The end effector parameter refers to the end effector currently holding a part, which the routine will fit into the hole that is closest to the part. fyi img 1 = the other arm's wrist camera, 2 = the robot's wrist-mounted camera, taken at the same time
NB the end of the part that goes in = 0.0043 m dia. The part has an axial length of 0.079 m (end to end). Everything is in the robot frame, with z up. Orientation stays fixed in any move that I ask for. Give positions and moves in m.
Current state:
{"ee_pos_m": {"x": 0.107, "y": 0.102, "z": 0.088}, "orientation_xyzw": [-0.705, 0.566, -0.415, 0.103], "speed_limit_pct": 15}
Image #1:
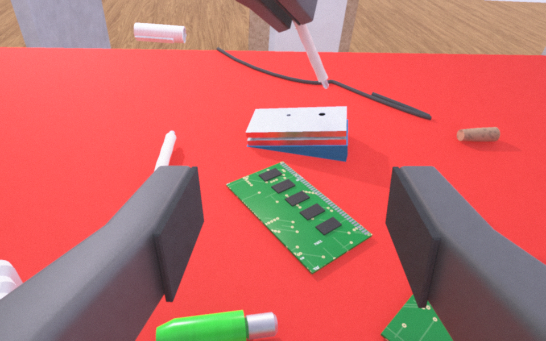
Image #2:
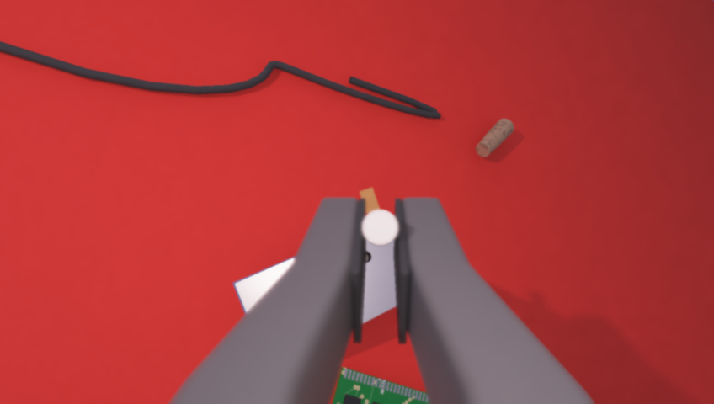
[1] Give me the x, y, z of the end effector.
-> {"x": 0.107, "y": 0.102, "z": 0.088}
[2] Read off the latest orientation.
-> [-0.705, 0.566, -0.415, 0.103]
